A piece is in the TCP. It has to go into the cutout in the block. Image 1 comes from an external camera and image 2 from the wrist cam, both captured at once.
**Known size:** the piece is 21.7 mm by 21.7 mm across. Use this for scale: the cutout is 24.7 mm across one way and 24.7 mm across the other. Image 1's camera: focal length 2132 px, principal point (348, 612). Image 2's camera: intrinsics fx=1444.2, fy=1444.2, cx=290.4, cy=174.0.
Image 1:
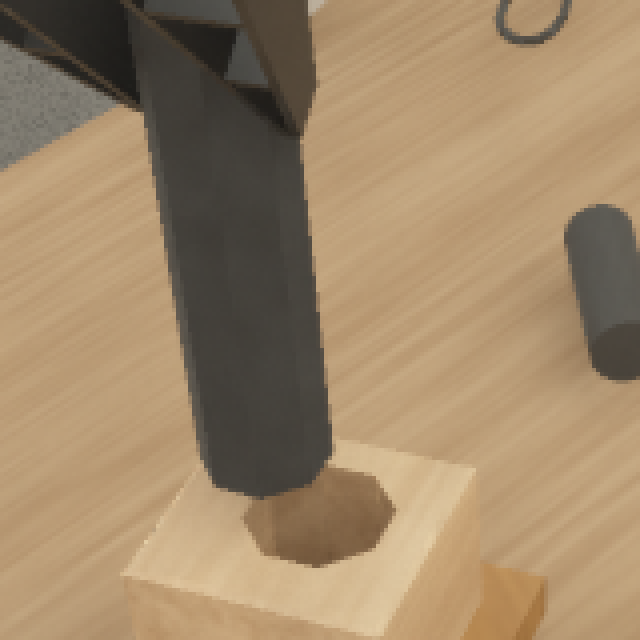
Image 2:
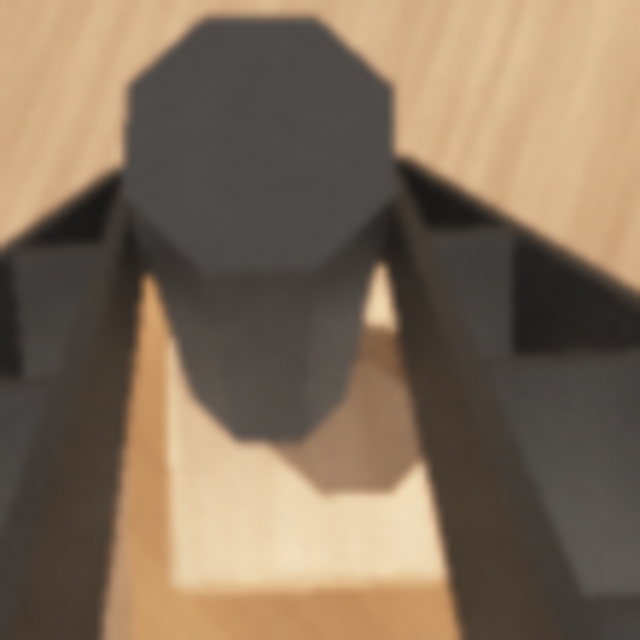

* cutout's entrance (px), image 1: (319, 514)
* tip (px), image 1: (266, 454)
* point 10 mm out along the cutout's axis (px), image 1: (314, 470)
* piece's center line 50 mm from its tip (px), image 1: (233, 210)
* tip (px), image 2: (268, 366)
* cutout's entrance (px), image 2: (352, 407)
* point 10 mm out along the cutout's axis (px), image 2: (355, 395)
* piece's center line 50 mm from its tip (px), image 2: (265, 275)
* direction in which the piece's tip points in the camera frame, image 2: [-0.01, 0.32, 0.95]
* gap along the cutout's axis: 6.1 mm
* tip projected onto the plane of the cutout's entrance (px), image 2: (269, 374)
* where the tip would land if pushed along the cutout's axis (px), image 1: (270, 481)
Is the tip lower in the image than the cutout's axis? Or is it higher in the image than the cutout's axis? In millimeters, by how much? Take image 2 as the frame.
higher, 4.7 mm
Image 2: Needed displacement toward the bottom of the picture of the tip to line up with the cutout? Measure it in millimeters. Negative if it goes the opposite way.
4.7
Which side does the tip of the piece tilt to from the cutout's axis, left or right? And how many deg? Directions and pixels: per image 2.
0.0 degrees
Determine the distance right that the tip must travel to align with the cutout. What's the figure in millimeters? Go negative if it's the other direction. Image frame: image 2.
12.0
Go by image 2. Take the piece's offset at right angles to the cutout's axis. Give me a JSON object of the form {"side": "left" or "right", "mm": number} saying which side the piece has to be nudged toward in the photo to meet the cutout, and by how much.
{"side": "right", "mm": 12.0}
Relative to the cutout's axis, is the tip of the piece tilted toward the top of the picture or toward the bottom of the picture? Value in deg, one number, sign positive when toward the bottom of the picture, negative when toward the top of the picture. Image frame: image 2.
0.0
